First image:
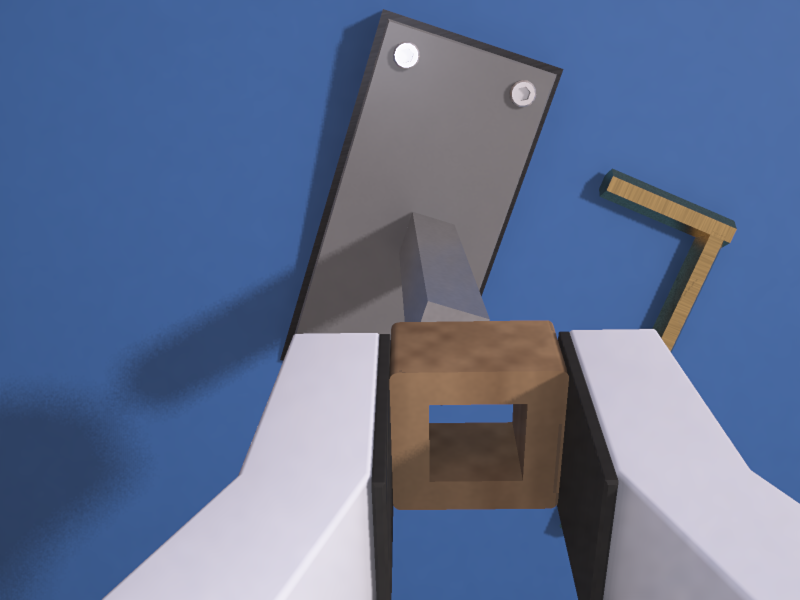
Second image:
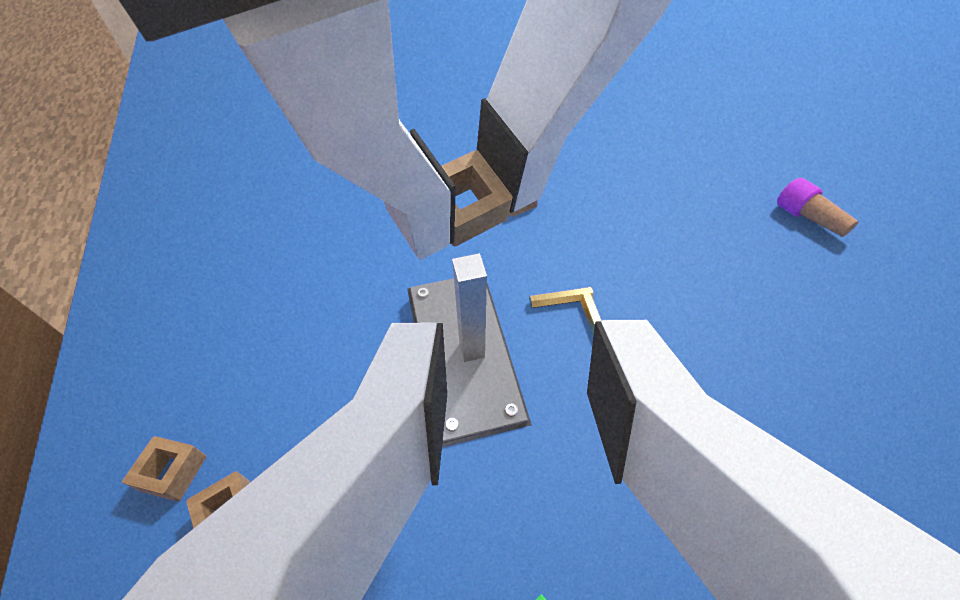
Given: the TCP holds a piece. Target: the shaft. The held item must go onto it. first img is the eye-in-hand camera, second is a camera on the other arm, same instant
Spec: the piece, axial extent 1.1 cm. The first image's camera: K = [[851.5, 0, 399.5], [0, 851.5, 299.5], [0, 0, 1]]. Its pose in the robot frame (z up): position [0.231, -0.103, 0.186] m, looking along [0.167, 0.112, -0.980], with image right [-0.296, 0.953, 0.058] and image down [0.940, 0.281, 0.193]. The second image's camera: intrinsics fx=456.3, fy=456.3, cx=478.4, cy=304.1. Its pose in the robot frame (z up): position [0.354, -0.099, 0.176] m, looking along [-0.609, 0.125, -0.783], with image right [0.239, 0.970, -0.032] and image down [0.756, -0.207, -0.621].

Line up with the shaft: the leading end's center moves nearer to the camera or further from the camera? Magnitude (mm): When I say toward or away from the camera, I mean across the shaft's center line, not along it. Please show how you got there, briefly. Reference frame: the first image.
The first image: leading end at [470, 387], shaft at [448, 339]
The second image: leading end at [464, 209], shaft at [469, 267]
Let g be the gap along the axis, d the offset away from the first image's camera, and s the offset to the right in the first image
s ≈ 1.4 mm
In the first image it looks 5.9 mm out along the axis: 0.36 g + 0.93 d - 0.01 s = 5.9
In the second image it looks 16.3 mm out along the axis: 0.59 g - 0.59 d + 0.55 s = 16.3
Solving: g = 23.6 mm, d = -2.8 mm
Answer: 2.8 mm further
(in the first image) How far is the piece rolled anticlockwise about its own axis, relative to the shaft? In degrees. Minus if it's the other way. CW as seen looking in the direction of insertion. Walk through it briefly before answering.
Across its leading end, its midline runs from [392, 388] to [548, 386]
Matched to the shaft, that would run from [396, 367] to [542, 407]
So it's rolled about 19° anticlockwise
Answer: 19
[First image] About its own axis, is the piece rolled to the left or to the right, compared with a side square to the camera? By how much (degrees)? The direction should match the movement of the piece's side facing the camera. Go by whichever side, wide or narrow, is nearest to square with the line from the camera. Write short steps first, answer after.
Across its leading end, its midline runs from [392, 388] to [548, 386]
Square to the camera, that would run from [393, 395] to [548, 378]
So it's rolled about 7° to the right
Answer: 7 degrees right
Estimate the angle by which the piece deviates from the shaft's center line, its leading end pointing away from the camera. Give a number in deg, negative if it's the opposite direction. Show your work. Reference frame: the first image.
If it were straight, the piece would be seen about 24° from end-on
It's seen about 34° from end-on
Its back end leans 34 - 24 = 10° further from the camera, so its leading end points nearer to the camera
Answer: -10
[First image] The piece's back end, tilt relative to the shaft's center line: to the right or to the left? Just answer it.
Left
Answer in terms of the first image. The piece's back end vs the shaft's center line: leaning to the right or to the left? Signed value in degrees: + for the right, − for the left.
-4
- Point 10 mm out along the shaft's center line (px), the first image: [454, 366]
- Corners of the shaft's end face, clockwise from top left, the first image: [427, 301], [489, 319], [468, 377], [407, 359]
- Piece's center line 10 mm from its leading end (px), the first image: [476, 441]
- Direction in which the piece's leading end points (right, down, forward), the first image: [0.01, -0.48, 0.88]
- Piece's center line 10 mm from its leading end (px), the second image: [466, 188]
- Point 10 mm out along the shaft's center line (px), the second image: [468, 247]
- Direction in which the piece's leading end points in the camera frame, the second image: [-0.07, 0.37, 0.93]
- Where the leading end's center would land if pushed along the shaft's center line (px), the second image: [466, 260]
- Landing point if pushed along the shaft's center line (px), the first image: [453, 320]
